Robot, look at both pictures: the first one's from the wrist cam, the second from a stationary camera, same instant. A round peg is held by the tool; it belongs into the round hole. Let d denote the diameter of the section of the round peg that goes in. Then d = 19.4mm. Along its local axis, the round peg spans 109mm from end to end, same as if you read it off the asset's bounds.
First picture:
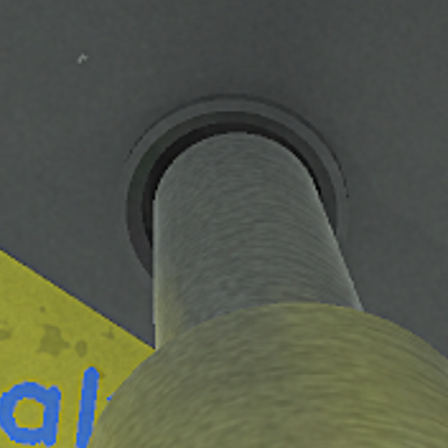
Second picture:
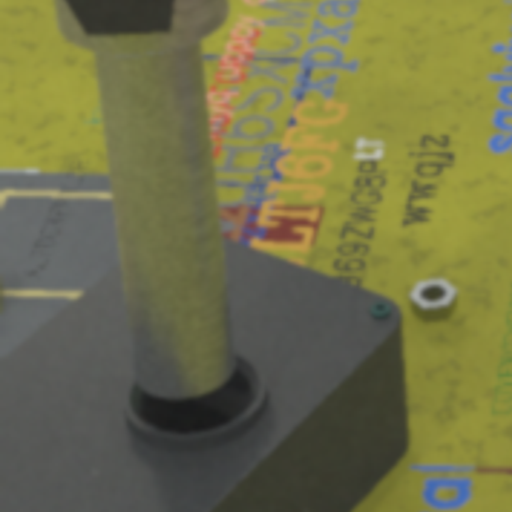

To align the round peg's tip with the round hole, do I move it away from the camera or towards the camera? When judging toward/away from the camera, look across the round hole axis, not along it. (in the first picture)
away
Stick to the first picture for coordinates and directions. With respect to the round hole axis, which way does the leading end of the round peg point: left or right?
left
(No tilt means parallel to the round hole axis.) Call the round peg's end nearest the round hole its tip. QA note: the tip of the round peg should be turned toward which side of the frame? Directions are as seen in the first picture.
Right
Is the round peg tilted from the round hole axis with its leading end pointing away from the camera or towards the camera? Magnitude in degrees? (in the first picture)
away, 1°
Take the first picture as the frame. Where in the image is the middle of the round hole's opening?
[231, 214]
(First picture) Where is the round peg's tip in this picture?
[236, 214]
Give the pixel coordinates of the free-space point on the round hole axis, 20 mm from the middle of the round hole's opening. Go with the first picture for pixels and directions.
[223, 262]
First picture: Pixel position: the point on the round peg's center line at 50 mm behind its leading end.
[264, 360]
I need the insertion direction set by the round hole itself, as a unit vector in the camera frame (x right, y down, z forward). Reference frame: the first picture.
[0.00, -0.32, 0.95]
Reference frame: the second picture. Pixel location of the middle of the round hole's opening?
[195, 390]
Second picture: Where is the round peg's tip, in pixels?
[185, 369]
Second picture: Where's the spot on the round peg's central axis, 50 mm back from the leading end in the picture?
[160, 155]
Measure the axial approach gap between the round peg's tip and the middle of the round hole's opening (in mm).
5.2 mm
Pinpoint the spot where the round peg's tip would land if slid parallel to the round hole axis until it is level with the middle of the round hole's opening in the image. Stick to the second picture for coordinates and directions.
[188, 388]
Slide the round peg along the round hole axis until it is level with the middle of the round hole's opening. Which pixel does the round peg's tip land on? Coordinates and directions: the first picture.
[238, 202]
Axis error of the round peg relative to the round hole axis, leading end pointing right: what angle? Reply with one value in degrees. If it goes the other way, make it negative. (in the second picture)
-1
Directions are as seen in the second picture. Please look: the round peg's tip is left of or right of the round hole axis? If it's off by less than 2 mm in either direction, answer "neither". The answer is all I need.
neither
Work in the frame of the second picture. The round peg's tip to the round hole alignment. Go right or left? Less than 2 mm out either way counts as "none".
none
